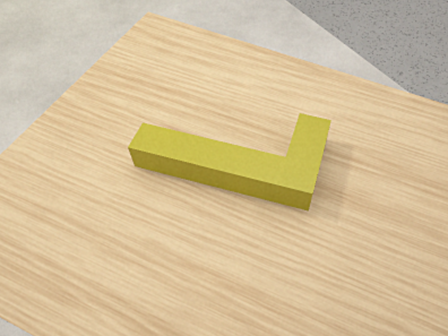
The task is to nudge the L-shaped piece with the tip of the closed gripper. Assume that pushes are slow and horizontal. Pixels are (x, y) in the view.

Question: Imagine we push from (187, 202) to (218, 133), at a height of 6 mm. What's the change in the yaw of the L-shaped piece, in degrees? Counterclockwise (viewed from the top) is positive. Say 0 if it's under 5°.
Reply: -35
